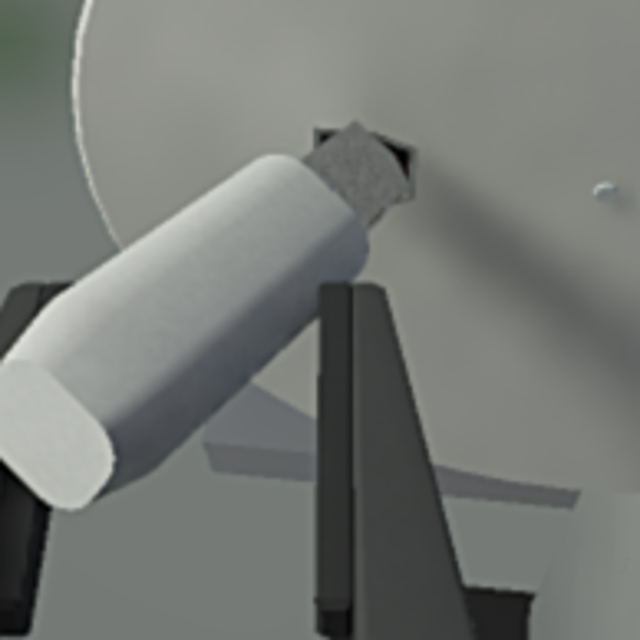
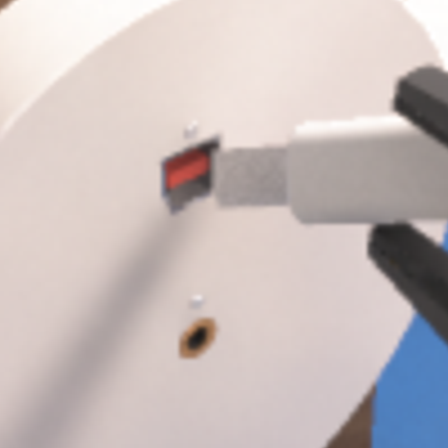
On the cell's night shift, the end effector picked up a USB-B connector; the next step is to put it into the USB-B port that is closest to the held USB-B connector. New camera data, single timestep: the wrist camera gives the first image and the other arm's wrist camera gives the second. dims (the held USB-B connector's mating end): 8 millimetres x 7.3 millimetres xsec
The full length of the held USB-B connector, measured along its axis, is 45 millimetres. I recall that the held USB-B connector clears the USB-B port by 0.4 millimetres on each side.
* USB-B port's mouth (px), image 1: (365, 170)
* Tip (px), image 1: (363, 176)
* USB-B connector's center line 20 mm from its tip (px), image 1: (247, 270)
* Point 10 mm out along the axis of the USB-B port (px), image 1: (353, 254)
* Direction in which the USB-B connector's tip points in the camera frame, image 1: [0.45, -0.34, 0.82]
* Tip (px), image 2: (229, 179)
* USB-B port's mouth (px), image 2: (192, 175)
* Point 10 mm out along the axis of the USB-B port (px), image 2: (241, 210)
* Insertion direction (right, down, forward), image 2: [-0.56, -0.50, 0.66]
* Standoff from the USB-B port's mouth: 3.7 mm
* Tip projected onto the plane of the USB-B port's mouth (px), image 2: (211, 167)
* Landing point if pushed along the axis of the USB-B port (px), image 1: (367, 146)

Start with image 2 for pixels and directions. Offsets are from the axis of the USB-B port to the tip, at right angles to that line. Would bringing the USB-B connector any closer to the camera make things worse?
No

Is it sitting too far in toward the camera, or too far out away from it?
Too far out away from it

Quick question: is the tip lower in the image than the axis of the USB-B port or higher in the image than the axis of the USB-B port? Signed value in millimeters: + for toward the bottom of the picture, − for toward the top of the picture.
-2.3

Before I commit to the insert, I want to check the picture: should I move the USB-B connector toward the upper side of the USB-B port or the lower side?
Move it toward the lower side in the picture.

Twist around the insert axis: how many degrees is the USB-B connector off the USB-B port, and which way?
29°, clockwise

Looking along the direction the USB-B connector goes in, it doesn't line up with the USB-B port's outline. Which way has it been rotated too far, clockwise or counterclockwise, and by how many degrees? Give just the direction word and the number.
clockwise 29

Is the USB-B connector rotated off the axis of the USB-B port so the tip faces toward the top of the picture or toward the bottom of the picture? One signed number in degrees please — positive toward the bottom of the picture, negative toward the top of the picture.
30

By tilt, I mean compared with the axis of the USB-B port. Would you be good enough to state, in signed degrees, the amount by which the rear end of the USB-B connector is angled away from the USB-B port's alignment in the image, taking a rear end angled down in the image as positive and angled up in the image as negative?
-30°

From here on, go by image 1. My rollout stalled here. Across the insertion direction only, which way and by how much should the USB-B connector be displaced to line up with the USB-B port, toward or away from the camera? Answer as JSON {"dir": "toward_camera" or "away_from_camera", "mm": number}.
{"dir": "away_from_camera", "mm": 3.1}
